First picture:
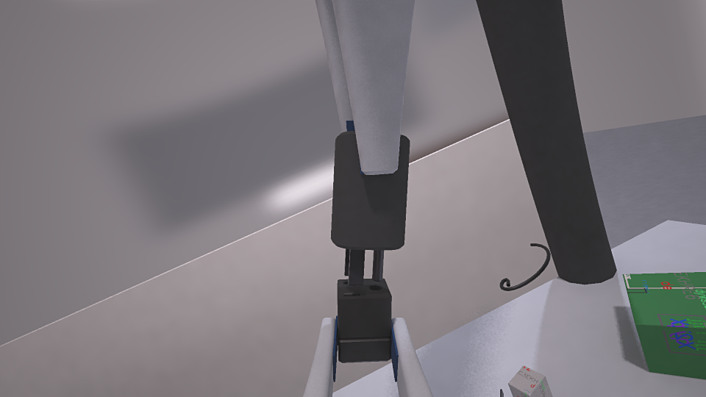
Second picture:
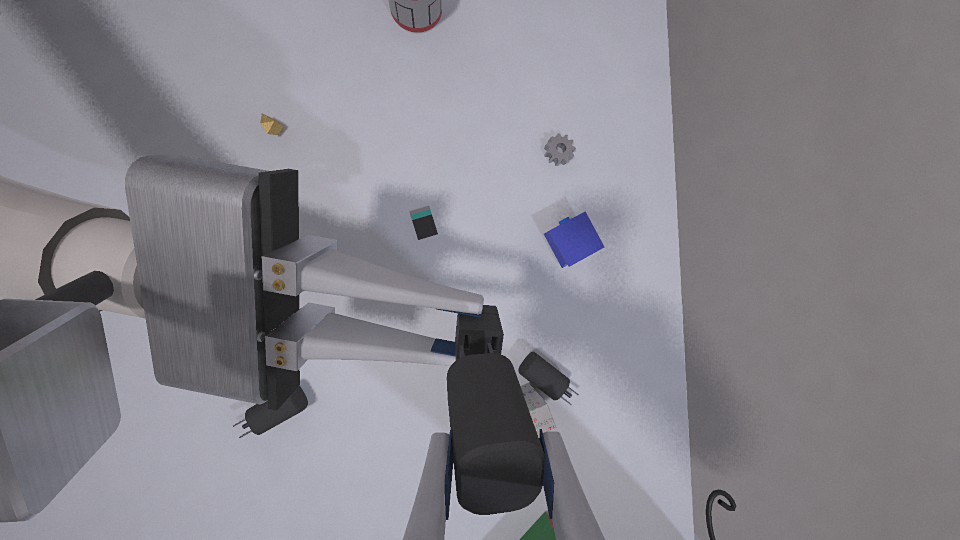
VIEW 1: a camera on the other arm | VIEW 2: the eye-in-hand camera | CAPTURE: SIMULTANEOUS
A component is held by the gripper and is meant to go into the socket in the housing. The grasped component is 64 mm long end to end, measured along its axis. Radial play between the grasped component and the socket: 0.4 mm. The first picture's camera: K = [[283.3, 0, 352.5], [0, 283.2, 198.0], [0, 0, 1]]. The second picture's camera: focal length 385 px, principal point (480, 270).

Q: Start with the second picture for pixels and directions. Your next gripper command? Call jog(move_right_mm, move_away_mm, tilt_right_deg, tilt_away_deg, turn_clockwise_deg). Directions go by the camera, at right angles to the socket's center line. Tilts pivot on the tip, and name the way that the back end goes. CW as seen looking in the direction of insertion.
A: jog(2.3, -0.1, -4, -4, 6)
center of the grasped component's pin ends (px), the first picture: (364, 280)
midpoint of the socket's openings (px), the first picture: (362, 287)
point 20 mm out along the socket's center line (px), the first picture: (362, 245)
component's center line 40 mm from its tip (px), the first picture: (369, 191)
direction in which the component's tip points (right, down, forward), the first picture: [-0.05, 1.00, 0.03]
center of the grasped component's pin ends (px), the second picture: (475, 358)
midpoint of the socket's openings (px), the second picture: (479, 352)
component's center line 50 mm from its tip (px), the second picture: (494, 447)
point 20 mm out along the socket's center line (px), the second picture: (482, 378)
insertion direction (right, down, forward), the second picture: [-0.07, -0.34, 0.94]
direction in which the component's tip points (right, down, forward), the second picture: [-0.14, -0.40, 0.90]
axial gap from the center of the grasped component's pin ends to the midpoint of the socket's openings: 5 mm
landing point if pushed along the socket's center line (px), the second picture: (474, 353)
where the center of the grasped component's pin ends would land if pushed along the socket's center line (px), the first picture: (364, 289)
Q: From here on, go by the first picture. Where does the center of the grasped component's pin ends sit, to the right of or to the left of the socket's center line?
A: right
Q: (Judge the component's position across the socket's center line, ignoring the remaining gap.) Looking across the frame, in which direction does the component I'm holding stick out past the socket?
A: To the right.
